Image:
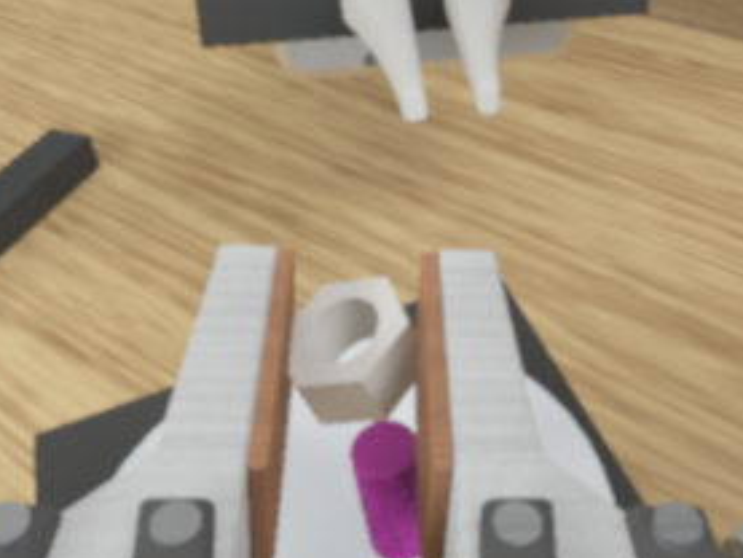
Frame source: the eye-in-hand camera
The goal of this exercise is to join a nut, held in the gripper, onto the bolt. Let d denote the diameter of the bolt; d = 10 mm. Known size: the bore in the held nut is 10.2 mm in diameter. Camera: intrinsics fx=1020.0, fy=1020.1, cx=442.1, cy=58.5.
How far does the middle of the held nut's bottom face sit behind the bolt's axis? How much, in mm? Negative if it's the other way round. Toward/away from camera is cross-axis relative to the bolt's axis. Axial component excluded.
0.0
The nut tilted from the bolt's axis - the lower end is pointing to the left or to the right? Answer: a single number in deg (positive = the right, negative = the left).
14
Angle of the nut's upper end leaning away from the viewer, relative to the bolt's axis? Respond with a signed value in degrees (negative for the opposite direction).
-1
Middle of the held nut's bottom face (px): x=367, y=370
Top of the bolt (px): x=383, y=446
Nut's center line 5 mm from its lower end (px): x=352, y=346
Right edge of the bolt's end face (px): x=416, y=437
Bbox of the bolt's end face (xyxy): [349, 418, 417, 476]
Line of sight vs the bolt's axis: 39°
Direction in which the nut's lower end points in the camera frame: [0.34, 0.77, 0.54]
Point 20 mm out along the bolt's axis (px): x=362, y=345
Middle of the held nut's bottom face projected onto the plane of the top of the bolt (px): x=383, y=446
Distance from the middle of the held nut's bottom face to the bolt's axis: 0.1 mm
